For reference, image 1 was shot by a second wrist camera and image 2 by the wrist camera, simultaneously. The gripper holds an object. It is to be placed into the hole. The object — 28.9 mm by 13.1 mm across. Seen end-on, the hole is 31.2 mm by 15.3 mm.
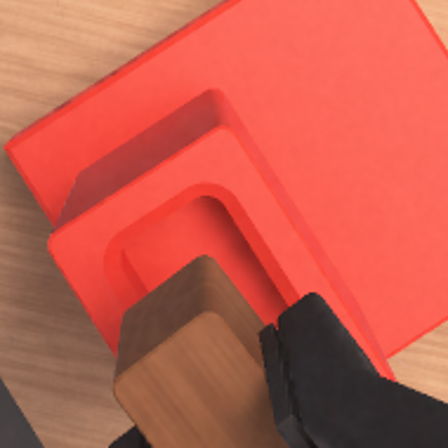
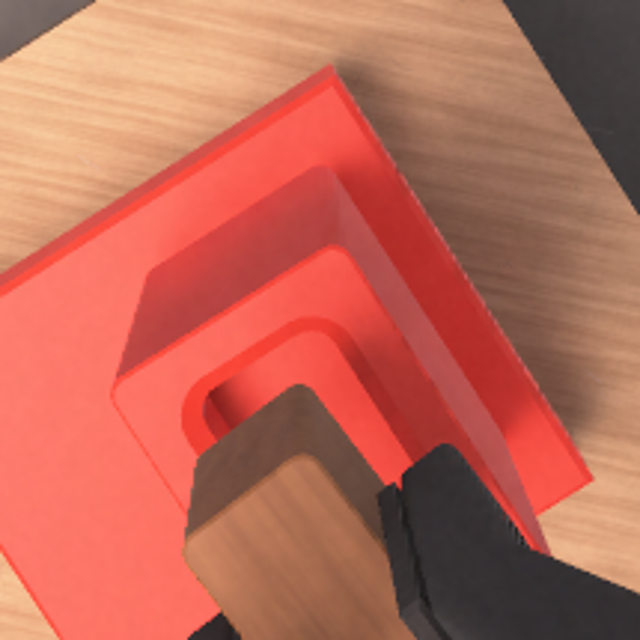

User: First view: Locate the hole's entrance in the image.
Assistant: [228, 328]
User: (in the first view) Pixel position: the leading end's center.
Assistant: [238, 384]
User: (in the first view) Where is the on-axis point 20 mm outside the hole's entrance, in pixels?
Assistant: [235, 381]
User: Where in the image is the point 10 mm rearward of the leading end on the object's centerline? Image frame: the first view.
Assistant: [243, 420]
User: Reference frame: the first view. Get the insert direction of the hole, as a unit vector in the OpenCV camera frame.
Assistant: [-0.01, 0.04, 1.00]
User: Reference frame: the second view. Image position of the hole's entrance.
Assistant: [340, 497]
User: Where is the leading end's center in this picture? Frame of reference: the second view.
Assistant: [342, 547]
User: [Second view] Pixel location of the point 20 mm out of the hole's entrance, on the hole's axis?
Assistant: [349, 584]
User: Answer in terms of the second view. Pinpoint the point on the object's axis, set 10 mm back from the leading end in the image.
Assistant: [347, 591]
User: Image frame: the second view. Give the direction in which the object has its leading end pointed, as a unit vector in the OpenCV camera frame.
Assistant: [-0.01, 0.00, 1.00]
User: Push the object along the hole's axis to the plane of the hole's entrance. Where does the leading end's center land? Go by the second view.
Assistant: [335, 481]
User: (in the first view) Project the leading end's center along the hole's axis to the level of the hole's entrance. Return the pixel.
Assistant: [232, 341]
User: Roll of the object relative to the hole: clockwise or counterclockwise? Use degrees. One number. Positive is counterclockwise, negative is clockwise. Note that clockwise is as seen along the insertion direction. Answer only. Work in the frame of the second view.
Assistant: 5
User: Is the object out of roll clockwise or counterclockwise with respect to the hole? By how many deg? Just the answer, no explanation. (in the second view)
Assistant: 5 degrees counterclockwise
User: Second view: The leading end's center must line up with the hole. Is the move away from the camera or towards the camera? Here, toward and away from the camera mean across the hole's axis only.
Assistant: away
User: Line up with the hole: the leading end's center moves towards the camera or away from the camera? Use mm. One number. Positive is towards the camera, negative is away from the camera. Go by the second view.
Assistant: -2
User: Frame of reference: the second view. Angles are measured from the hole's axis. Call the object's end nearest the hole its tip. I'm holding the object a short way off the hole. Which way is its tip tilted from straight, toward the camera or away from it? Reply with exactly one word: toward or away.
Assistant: away
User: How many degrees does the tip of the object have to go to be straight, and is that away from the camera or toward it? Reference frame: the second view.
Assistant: 2°, toward the camera
